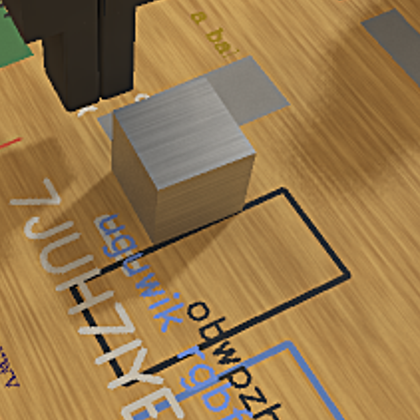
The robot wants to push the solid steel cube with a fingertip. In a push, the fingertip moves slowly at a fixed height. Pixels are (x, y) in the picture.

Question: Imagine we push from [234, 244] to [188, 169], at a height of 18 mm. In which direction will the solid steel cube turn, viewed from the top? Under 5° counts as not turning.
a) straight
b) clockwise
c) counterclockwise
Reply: a
